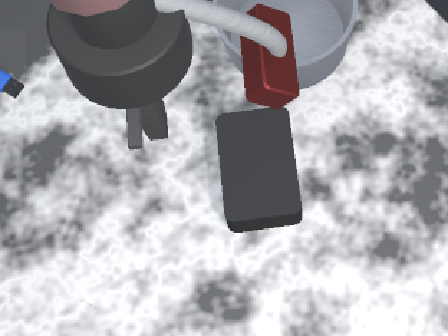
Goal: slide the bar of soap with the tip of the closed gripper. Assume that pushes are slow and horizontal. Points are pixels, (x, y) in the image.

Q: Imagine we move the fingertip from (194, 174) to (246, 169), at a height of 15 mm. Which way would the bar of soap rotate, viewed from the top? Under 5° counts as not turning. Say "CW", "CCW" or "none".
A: none
